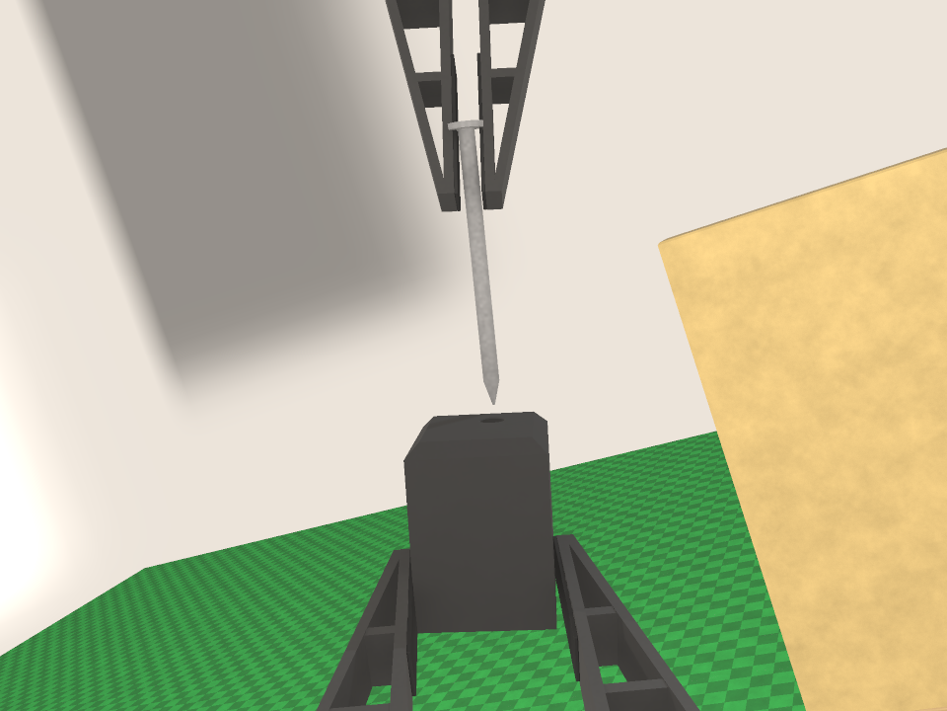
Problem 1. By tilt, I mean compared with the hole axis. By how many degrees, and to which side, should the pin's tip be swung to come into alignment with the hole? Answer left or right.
2 degrees, left
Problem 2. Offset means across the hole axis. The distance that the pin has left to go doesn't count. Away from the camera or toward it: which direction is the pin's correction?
Toward the camera.
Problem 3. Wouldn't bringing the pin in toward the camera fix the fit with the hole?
Yes
